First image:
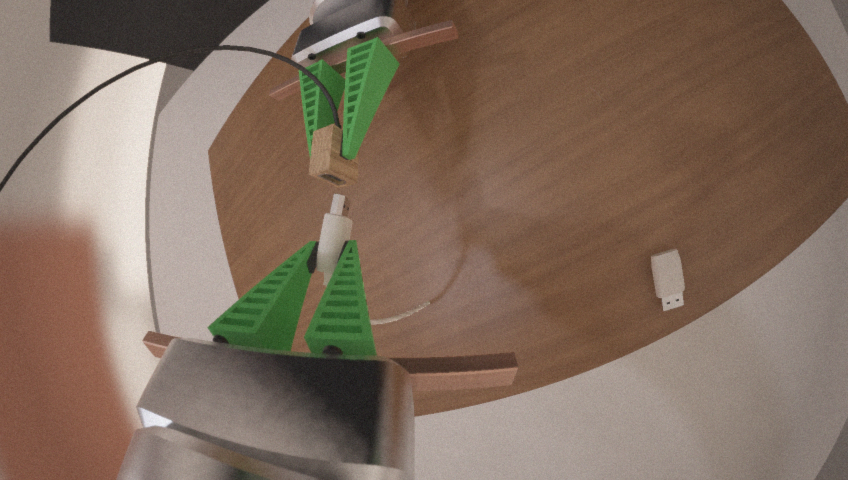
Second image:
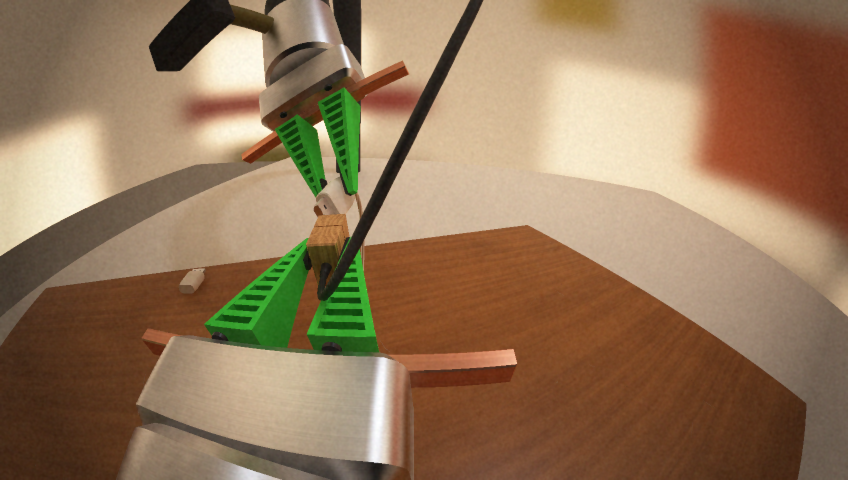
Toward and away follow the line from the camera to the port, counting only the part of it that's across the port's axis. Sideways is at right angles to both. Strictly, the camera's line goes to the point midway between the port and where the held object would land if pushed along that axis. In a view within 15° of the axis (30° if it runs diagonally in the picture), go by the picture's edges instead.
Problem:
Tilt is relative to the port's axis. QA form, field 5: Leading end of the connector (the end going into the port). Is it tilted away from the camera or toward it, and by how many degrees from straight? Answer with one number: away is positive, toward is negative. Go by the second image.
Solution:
6°
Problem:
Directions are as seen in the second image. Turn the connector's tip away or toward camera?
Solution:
toward
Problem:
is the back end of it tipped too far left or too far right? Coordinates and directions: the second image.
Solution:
right
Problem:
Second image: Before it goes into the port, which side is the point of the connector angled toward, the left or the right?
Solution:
It's angled toward the left.
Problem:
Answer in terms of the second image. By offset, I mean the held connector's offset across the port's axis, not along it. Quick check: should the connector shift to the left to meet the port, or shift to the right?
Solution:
It should shift to the right.
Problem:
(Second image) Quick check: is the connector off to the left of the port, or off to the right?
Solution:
It's off to the left.
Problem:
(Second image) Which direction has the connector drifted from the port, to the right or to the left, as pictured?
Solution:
It has drifted to the left.
